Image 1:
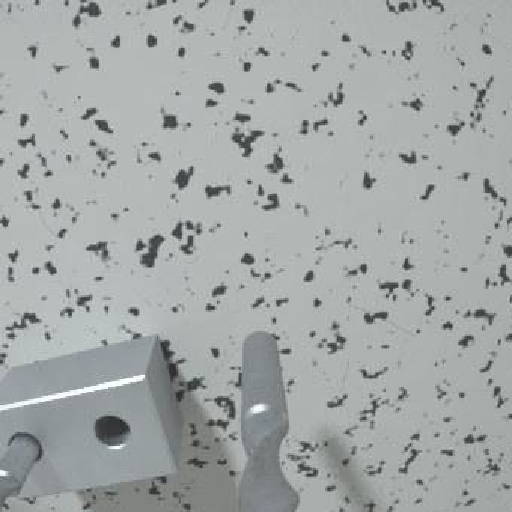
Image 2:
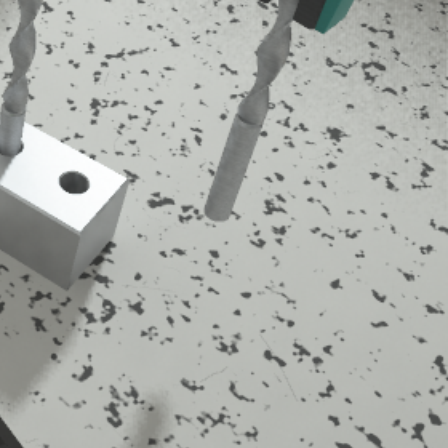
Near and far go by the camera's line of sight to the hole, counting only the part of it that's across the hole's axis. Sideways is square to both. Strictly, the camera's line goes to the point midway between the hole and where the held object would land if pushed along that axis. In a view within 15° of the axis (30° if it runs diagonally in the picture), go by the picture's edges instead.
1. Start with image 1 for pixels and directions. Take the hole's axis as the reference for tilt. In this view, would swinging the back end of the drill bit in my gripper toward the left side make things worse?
Yes
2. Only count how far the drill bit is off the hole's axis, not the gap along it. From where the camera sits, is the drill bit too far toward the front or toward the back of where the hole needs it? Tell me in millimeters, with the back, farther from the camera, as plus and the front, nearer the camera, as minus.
-30.1 mm
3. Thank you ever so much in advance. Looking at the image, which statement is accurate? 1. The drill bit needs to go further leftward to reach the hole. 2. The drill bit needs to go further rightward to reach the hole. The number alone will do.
1
